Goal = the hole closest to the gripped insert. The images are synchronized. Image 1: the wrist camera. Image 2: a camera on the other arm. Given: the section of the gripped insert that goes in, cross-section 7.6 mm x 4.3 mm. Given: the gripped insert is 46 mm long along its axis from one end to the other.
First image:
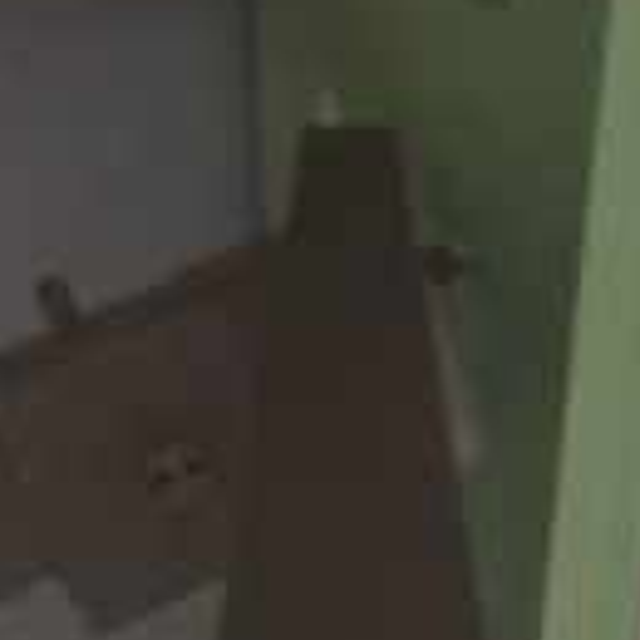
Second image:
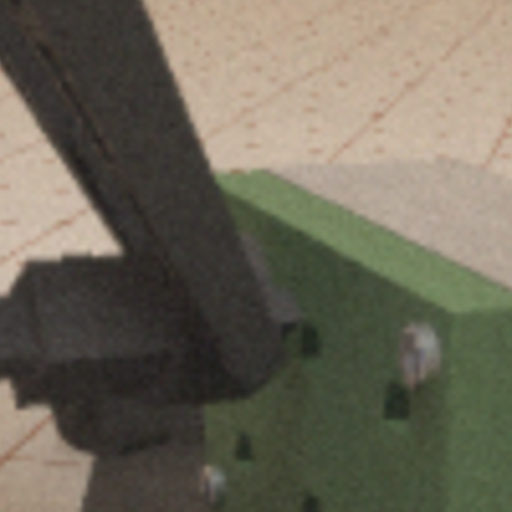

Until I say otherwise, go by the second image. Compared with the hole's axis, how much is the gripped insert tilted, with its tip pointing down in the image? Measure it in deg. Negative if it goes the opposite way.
-1

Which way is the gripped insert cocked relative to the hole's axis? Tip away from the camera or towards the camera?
away

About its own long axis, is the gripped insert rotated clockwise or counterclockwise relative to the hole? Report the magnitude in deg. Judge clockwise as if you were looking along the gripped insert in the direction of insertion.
counterclockwise, 32 degrees

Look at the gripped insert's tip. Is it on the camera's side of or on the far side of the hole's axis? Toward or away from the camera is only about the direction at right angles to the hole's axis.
far side
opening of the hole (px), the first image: (467, 296)
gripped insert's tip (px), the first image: (473, 296)
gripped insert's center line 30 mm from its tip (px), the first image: (52, 487)
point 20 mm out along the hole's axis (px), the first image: (200, 389)
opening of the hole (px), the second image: (310, 347)
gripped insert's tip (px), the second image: (288, 314)
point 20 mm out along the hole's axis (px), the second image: (140, 360)
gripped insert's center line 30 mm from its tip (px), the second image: (35, 336)
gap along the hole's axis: 1.5 mm
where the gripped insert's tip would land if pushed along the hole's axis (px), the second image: (301, 313)
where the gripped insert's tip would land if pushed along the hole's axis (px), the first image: (493, 289)
